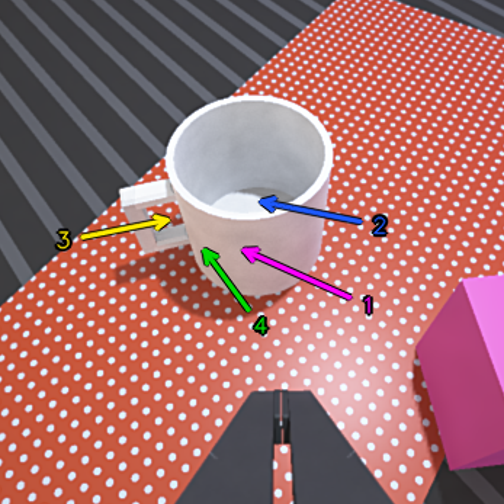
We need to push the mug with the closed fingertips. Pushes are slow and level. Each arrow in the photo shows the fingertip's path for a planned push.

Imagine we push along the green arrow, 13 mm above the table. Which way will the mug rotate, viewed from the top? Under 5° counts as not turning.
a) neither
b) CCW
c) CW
c
